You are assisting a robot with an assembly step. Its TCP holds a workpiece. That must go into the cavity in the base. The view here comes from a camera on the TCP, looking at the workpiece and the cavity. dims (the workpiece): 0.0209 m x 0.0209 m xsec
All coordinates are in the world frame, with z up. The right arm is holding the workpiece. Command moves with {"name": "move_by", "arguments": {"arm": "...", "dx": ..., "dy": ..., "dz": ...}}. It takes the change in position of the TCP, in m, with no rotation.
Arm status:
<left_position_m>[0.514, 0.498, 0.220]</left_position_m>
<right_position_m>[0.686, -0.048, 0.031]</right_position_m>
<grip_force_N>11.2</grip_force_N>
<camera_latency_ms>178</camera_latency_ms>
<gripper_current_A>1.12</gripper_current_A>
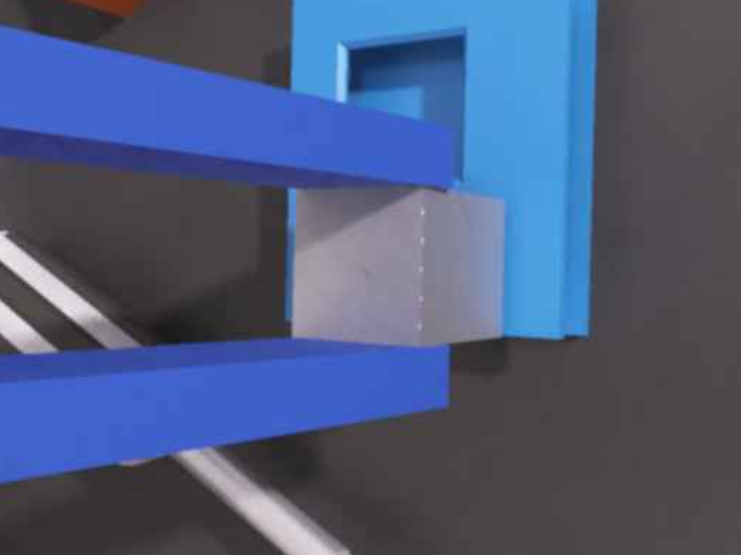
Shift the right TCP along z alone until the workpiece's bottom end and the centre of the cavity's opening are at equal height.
{"name": "move_by", "arguments": {"arm": "right", "dx": 0.000, "dy": 0.000, "dz": -0.002}}
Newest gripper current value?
1.12 A
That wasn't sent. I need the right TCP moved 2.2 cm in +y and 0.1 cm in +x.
{"name": "move_by", "arguments": {"arm": "right", "dx": 0.001, "dy": 0.022, "dz": 0.000}}
